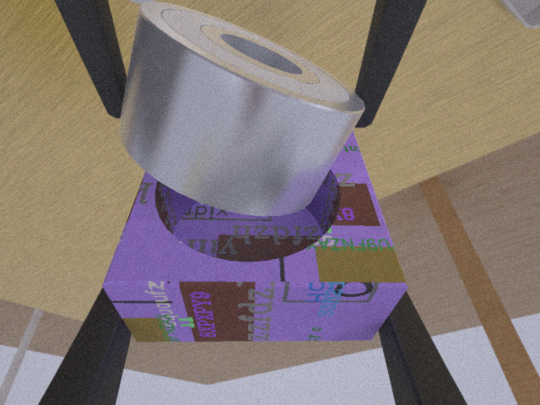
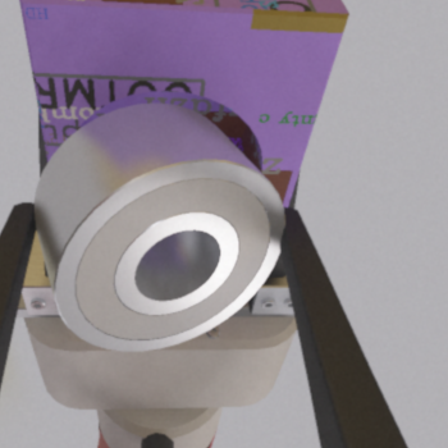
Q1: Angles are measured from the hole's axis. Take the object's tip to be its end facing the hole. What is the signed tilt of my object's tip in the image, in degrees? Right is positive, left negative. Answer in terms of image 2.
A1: -20°
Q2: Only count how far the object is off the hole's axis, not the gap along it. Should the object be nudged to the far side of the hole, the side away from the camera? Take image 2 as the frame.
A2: Yes
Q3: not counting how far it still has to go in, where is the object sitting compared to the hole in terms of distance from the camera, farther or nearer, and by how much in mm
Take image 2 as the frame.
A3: nearer, 1.2 mm
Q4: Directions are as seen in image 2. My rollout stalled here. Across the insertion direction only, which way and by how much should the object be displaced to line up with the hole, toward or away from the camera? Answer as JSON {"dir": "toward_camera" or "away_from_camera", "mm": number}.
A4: {"dir": "away_from_camera", "mm": 1.2}
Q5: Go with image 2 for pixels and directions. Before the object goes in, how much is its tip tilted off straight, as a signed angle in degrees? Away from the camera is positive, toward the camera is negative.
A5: +11°
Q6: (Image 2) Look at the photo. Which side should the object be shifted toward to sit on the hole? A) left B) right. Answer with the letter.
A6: B
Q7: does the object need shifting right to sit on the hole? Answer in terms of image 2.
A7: yes
